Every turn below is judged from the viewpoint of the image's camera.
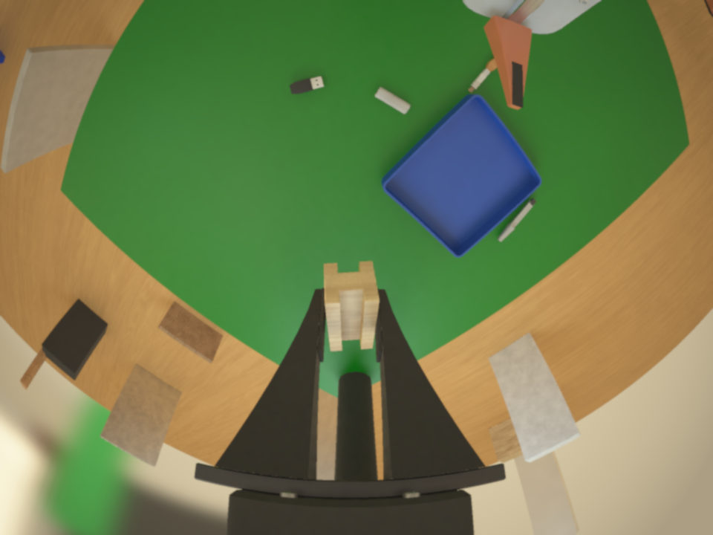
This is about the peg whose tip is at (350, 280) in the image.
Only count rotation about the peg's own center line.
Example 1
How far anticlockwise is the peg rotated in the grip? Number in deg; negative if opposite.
5

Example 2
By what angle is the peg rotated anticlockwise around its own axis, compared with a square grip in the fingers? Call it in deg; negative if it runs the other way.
5
